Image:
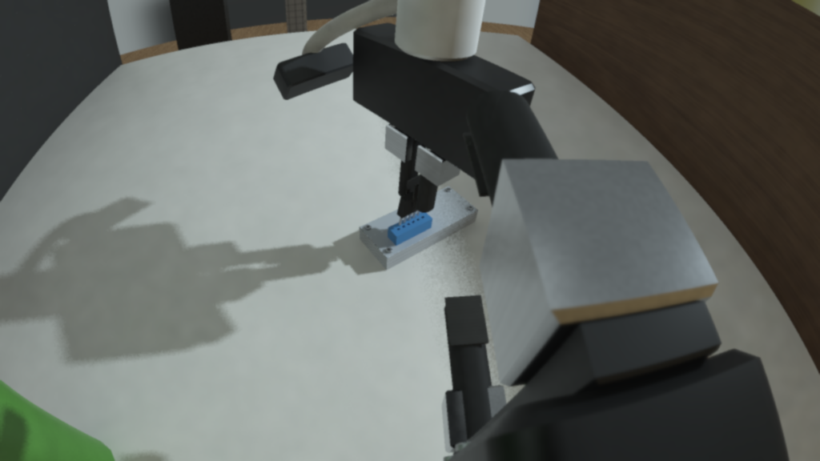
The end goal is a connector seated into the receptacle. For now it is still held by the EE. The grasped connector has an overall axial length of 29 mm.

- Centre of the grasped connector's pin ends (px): [411, 218]
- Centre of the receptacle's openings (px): [410, 222]
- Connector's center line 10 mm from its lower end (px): [413, 209]
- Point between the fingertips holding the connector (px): [415, 200]
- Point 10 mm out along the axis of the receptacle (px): [411, 214]
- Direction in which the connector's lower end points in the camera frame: [-0.18, 0.68, 0.71]
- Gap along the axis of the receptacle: 5 mm
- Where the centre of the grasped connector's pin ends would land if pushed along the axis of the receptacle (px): [410, 222]

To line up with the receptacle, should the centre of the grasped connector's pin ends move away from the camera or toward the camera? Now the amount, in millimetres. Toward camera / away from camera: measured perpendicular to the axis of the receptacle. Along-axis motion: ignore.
0 mm

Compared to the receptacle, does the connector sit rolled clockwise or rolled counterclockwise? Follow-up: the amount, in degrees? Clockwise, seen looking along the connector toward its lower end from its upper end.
Counterclockwise, 5 degrees
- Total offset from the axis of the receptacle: 0 mm
